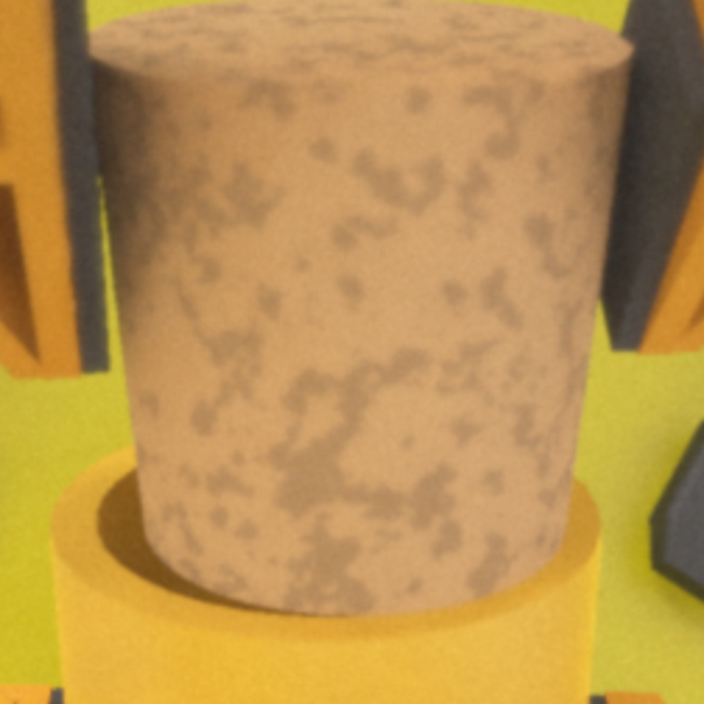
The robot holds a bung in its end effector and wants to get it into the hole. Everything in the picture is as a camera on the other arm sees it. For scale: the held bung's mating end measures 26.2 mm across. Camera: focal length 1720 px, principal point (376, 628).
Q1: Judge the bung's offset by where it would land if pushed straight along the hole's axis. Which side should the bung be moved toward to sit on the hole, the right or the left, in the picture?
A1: left
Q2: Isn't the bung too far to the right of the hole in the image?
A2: Yes
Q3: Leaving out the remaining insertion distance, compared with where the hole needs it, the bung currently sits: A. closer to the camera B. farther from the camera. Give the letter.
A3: A
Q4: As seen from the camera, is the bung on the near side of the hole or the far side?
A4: near
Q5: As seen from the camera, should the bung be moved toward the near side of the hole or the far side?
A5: far
